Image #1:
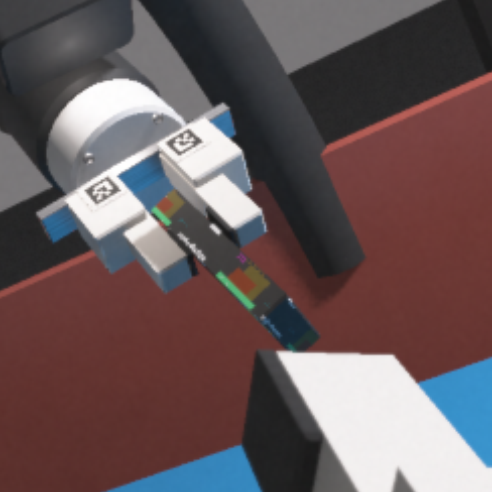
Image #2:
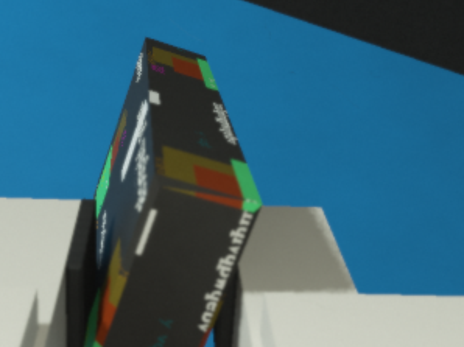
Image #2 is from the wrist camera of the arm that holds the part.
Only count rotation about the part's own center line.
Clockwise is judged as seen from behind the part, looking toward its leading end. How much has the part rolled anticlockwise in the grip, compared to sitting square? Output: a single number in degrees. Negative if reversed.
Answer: -16
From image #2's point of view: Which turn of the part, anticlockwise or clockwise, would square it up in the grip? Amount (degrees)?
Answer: Anticlockwise, 16°
